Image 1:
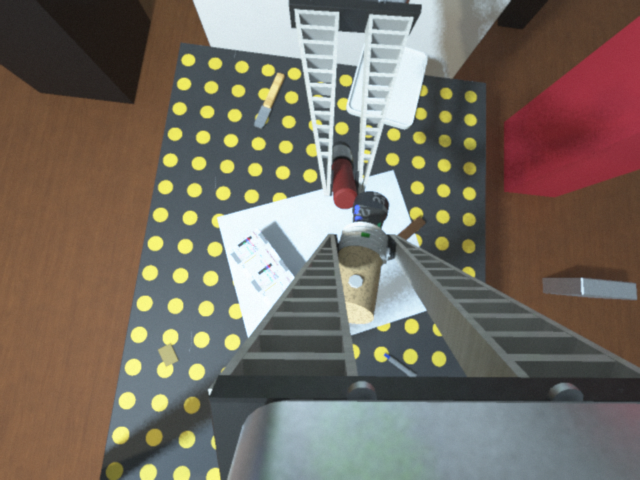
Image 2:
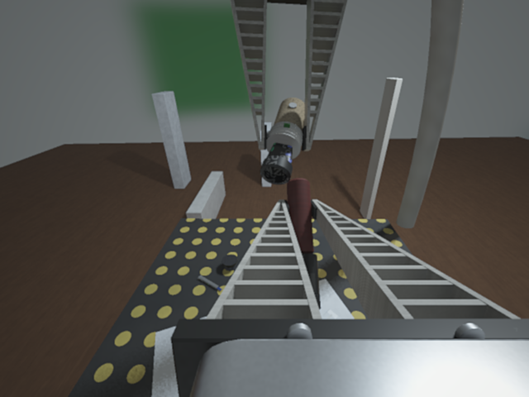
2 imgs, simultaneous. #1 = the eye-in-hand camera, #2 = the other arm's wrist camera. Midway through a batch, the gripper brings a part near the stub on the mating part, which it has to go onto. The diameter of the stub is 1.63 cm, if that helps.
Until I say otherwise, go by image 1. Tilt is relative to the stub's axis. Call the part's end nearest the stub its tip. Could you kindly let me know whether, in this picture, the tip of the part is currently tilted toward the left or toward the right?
The tip is tilted toward the right.
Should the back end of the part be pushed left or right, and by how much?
Right, 17.6°
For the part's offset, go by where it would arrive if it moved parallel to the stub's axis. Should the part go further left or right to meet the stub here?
left
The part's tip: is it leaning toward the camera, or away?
toward
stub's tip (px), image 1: (345, 200)
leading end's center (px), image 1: (371, 203)
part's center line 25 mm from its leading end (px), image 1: (365, 233)
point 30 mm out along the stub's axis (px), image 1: (349, 227)
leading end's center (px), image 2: (275, 175)
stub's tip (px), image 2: (298, 181)
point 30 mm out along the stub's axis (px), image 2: (296, 144)
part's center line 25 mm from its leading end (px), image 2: (281, 150)
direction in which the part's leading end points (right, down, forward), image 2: [-0.23, 0.81, -0.54]
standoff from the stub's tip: 4.5 mm
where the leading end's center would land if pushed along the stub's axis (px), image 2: (275, 181)
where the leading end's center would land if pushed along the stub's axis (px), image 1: (370, 200)
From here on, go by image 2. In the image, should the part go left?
No
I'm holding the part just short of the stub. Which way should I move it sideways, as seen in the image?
Right.
